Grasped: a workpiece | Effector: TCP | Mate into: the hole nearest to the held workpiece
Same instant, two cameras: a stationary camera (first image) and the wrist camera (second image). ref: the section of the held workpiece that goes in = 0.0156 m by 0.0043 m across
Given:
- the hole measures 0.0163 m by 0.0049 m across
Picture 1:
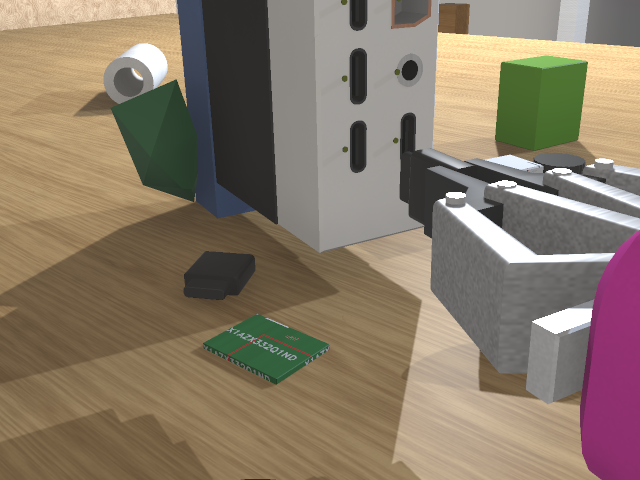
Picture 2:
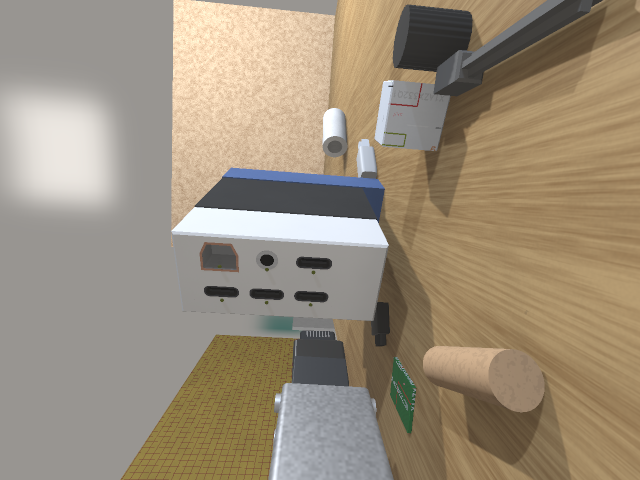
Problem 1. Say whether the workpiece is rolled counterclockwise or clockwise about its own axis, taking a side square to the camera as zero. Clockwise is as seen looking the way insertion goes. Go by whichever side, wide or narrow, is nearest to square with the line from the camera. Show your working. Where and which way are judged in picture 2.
Across its tip, its midline runs from (299, 333) to (334, 334)
Square to the camera, that would run from (299, 335) to (334, 333)
So it's rolled about 7° clockwise
So: Clockwise

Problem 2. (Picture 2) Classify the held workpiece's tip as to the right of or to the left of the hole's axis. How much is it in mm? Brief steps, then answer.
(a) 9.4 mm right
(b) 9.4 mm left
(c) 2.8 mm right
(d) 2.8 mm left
Tip at (317, 334), hole at (311, 296)
Gap along the axis ≈ 27.1 mm
Pushed straight in, it lands at (316, 297)
Its miss has a component of 5.4 px right
Scale that way ≈ 1.9 px/mm
Offset = 5.4 / 1.9 = 2.8 mm
So: c

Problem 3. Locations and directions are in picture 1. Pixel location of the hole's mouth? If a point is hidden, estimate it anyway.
(358, 147)

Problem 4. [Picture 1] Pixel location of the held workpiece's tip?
(405, 176)

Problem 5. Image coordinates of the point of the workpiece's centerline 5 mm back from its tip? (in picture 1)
(415, 180)

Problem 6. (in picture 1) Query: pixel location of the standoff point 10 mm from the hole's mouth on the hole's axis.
(374, 153)

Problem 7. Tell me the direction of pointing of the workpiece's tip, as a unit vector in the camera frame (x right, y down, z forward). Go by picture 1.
[-0.49, -0.35, 0.80]

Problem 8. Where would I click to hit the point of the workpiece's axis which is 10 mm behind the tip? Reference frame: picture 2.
(318, 351)

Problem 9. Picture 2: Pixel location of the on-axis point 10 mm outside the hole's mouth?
(311, 308)

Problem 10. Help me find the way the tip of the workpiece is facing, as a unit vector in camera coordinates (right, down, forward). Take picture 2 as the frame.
[-0.05, -0.44, 0.90]

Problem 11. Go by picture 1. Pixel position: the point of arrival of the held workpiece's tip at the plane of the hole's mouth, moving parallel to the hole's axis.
(357, 155)
